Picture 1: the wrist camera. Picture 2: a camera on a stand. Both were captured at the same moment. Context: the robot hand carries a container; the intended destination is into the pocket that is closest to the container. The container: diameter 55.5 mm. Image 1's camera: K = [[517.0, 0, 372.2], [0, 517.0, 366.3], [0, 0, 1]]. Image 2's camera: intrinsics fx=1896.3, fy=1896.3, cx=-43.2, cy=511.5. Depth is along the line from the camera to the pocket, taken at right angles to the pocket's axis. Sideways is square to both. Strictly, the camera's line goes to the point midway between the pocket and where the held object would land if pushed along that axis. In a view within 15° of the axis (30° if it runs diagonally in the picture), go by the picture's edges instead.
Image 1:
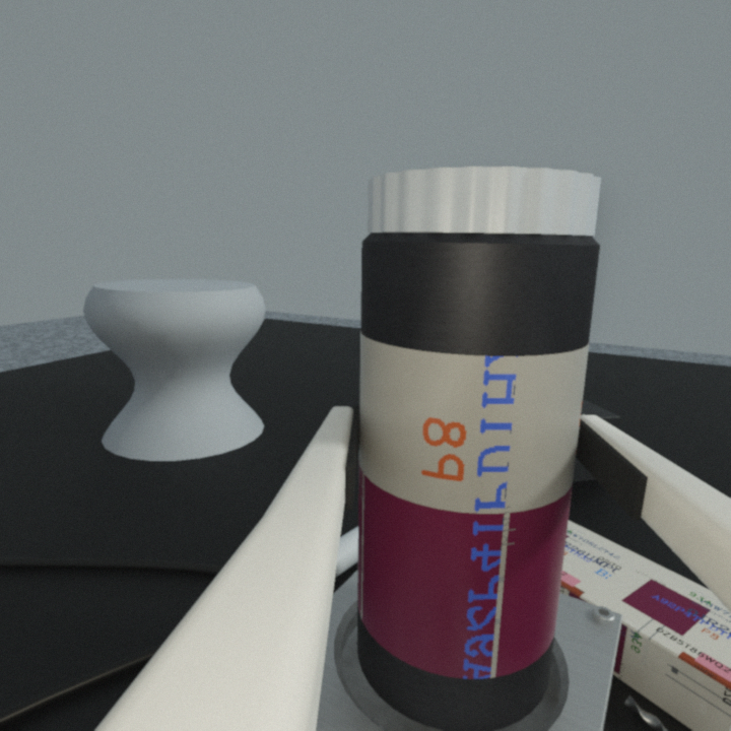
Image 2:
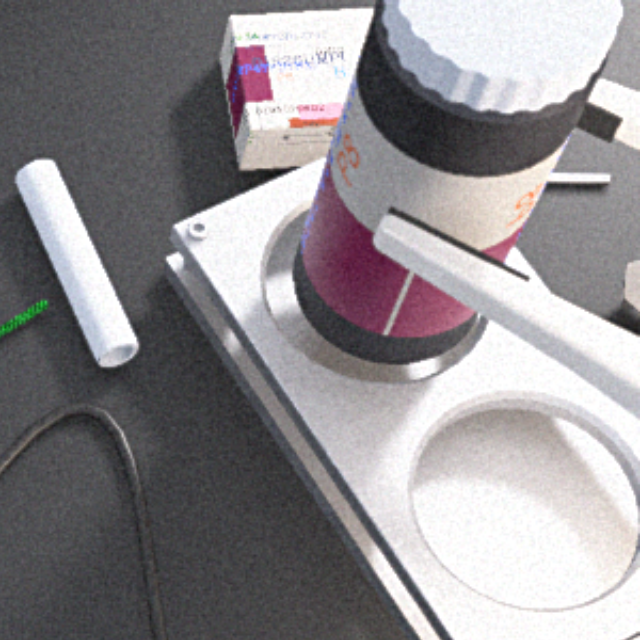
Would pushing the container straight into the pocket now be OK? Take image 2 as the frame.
Yes. It's lined up and straight, so slide it straight in.
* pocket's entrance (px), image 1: [447, 646]
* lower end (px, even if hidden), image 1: [450, 652]
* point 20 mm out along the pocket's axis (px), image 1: [452, 588]
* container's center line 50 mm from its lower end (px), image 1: [460, 498]
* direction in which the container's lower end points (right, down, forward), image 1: [-0.02, 0.97, 0.23]
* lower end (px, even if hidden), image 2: [385, 285]
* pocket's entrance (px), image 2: [376, 282]
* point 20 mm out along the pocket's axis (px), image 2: [391, 245]
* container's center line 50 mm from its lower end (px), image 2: [425, 188]
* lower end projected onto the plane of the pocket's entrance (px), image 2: [385, 285]
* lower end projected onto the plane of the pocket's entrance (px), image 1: [450, 653]
